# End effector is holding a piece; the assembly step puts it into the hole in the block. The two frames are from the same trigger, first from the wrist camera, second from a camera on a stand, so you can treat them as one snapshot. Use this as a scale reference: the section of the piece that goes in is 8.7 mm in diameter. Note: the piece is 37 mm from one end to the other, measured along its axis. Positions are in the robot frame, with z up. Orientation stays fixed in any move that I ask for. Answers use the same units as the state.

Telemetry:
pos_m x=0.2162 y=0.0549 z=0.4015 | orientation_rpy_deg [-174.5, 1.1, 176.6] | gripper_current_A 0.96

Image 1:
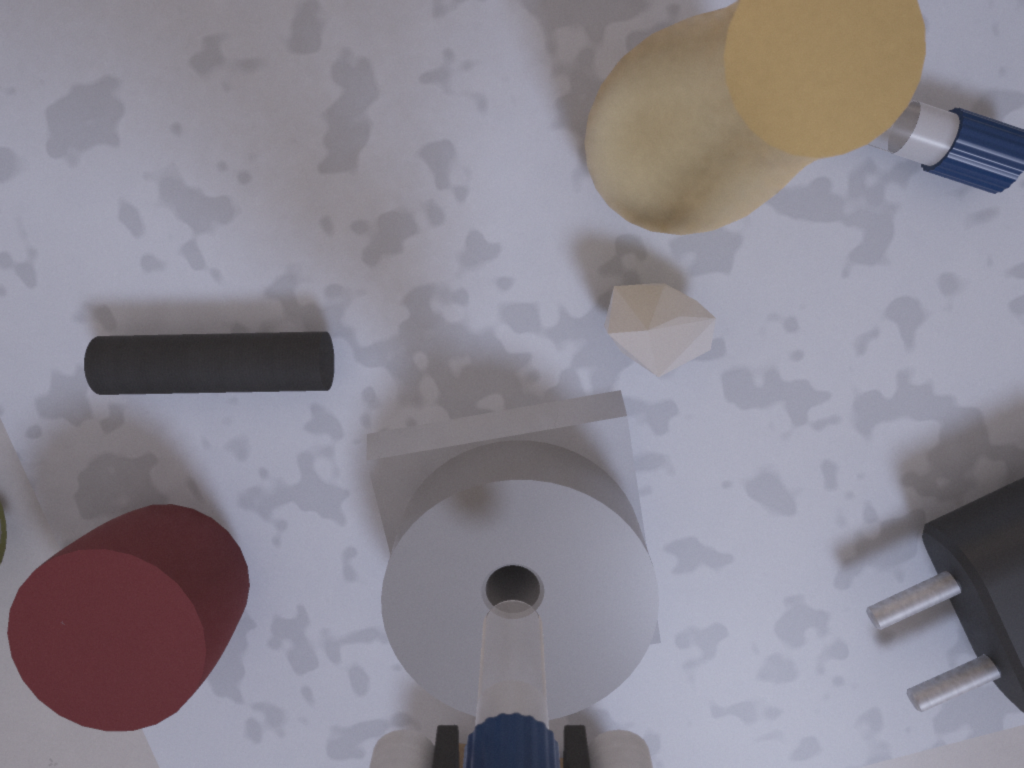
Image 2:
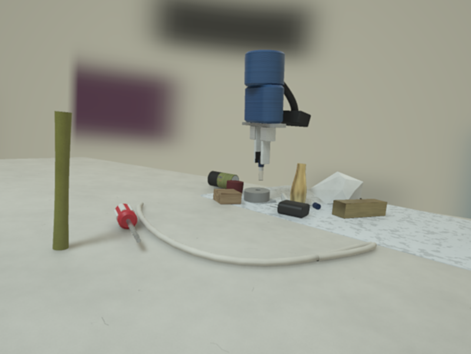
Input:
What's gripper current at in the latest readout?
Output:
0.96 A
